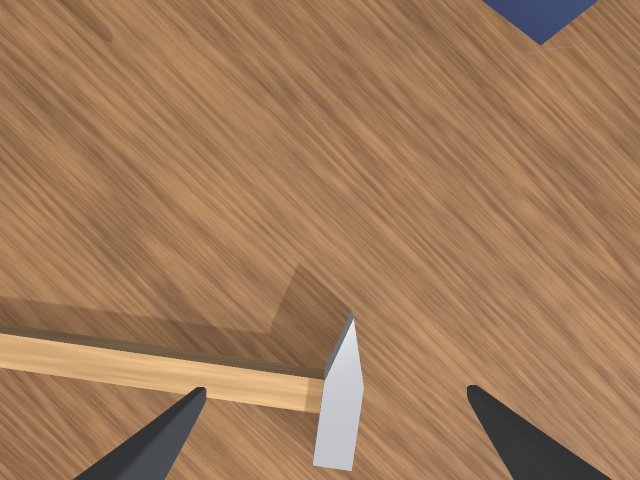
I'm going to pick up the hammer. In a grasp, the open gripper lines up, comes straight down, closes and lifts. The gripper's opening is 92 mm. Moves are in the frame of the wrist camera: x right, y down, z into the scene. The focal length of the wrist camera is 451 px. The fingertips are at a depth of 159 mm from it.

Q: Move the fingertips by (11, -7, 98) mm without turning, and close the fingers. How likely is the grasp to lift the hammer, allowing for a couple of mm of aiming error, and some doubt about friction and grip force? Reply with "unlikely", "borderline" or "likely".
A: borderline
